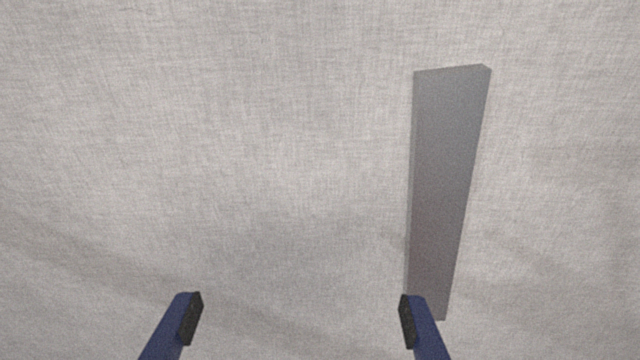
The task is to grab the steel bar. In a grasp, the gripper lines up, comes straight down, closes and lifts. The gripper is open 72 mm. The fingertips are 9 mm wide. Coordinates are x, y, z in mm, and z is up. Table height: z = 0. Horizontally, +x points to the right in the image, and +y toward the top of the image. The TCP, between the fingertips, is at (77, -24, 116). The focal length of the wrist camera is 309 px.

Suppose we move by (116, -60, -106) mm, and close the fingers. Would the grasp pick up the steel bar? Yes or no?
No
